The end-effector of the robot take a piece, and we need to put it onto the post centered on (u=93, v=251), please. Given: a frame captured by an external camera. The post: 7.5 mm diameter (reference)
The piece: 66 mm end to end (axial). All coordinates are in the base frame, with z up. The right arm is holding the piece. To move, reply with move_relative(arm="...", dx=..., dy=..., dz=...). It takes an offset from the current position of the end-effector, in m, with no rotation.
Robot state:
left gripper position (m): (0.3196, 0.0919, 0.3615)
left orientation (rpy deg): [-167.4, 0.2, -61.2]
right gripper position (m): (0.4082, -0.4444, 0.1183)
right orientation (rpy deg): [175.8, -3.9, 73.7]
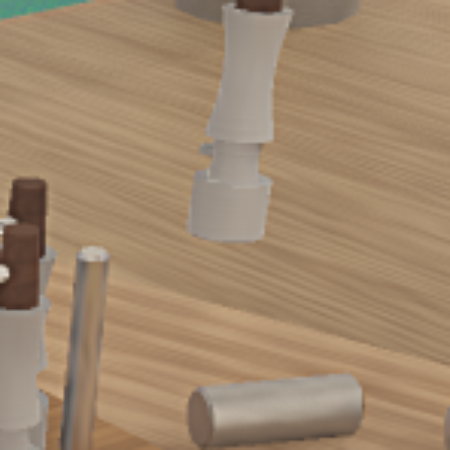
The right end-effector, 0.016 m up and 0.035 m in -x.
move_relative(arm="right", dx=-0.0350, dy=0.0000, dz=0.0160)
